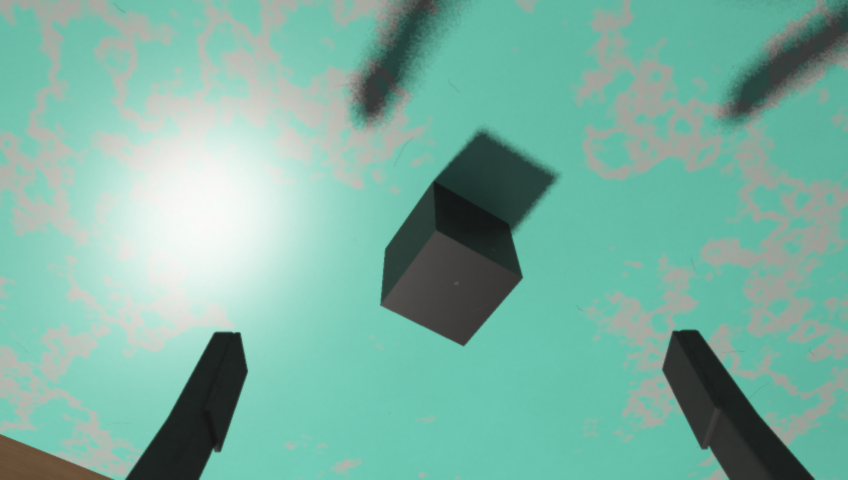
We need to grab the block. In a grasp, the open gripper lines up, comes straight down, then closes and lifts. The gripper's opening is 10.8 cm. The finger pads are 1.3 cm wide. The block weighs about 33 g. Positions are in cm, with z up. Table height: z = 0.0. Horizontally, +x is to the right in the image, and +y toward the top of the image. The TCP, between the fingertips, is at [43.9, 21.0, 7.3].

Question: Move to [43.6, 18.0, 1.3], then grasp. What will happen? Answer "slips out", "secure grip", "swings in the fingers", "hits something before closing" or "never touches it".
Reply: slips out
